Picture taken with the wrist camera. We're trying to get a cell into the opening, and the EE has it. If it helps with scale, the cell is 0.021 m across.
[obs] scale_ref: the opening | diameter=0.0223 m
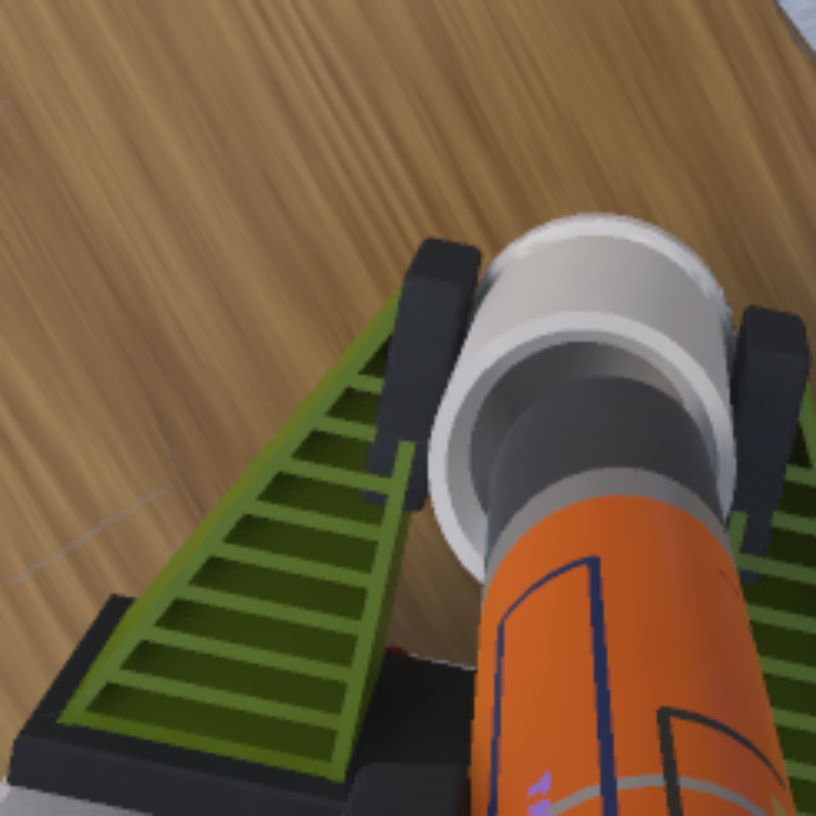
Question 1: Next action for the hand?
Tilt the cell's tail end 6 deg to the left and 2 deg toward the viewer, pivoting on its tip. Shift the cell 2.0 mm to the left and 0.7 mm toward the viewer. Then push it straight in.
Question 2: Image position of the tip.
[601, 482]
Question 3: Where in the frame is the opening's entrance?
[582, 465]
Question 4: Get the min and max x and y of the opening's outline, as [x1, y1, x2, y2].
[466, 350, 697, 581]
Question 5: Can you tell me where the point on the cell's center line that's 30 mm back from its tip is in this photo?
[621, 718]
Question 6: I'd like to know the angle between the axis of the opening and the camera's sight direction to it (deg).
27 deg
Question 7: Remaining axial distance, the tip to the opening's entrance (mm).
1.2 mm
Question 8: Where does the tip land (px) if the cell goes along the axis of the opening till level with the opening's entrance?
[602, 475]
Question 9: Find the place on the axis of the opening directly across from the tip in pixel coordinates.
[581, 472]
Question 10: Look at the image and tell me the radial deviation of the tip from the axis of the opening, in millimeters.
2.2 mm
